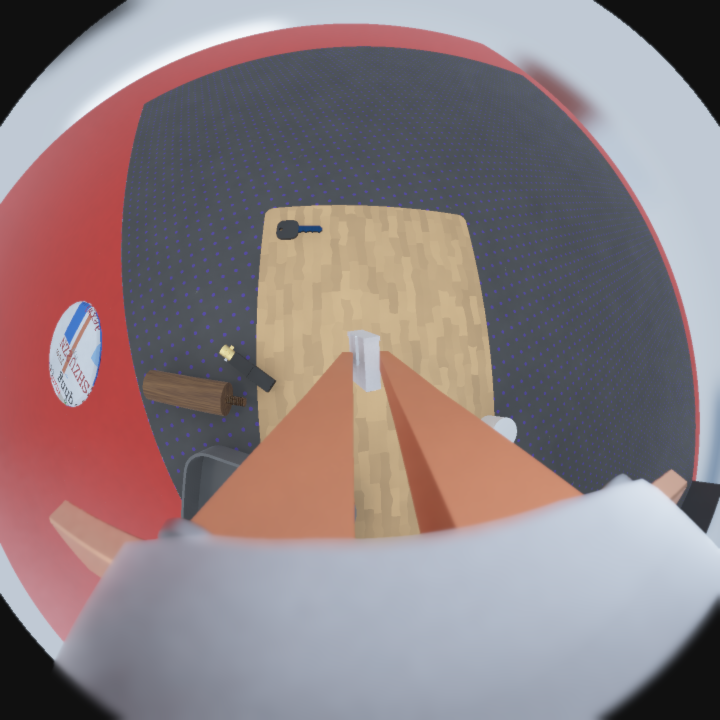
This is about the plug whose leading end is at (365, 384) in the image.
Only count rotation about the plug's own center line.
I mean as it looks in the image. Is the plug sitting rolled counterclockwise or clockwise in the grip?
counterclockwise
